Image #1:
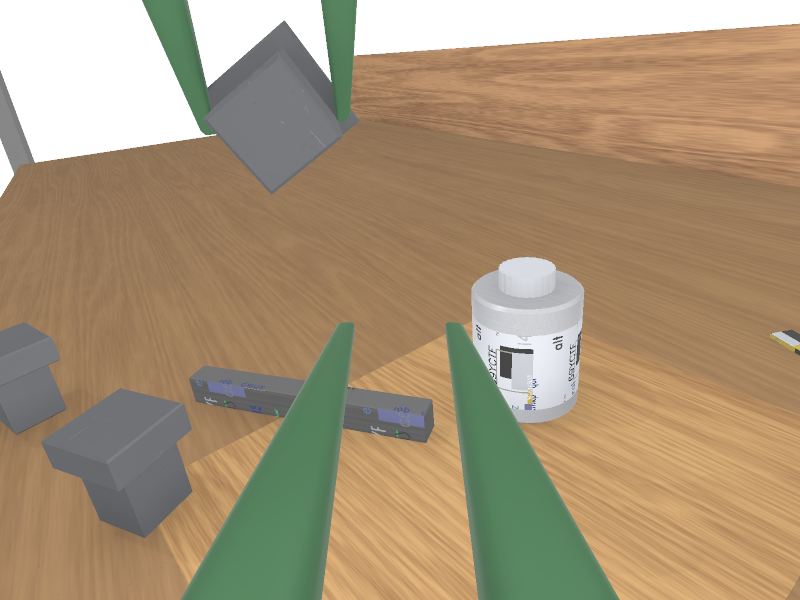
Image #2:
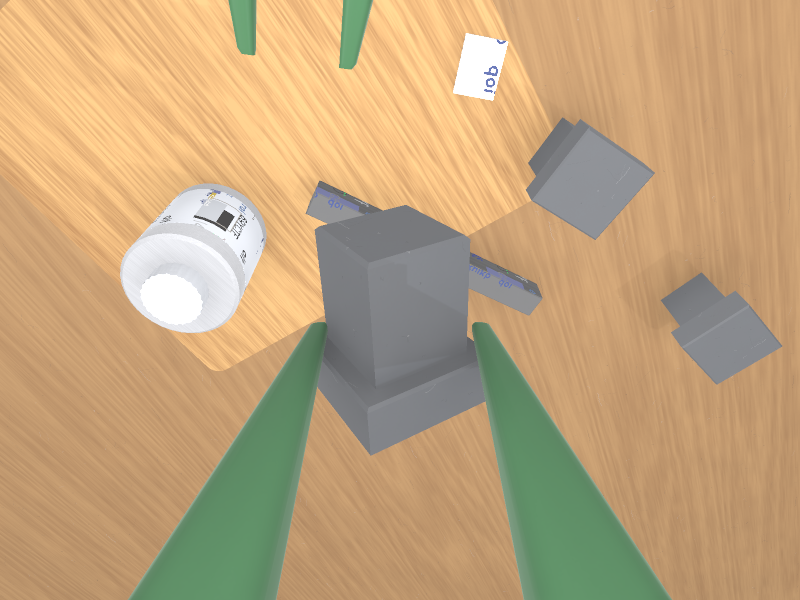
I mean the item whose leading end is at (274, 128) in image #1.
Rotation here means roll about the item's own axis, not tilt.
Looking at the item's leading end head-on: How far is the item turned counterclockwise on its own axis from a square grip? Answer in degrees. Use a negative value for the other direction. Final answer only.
32
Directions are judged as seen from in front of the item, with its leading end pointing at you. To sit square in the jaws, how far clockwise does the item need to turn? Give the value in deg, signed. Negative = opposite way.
32
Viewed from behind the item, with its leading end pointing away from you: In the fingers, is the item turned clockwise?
yes
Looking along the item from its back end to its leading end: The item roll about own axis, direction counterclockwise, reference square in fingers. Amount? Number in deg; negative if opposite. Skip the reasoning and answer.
-32
